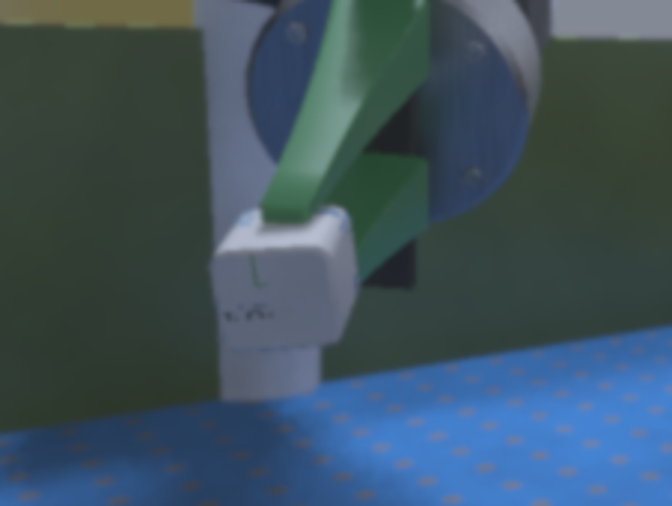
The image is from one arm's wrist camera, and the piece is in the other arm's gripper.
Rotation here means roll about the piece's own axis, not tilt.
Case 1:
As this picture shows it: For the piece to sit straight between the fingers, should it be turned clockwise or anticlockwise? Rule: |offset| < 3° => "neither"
Clockwise
